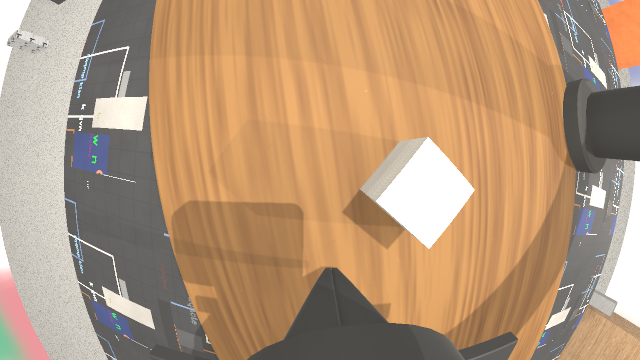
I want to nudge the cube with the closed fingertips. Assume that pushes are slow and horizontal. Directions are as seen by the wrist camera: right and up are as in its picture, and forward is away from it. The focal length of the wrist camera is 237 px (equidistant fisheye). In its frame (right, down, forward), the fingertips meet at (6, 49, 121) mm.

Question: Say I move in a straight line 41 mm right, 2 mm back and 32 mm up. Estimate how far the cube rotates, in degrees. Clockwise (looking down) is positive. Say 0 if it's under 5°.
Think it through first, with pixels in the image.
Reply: The push goes from (331, 270) to (408, 212).
In the image, it goes mostly right.
The center of mass is at (414, 189). Projected to the push's height, it's at (406, 186).
The push's line passes below the center of mass.
Pushing right, below the center of mass, turns it counterclockwise.
Answer: -32
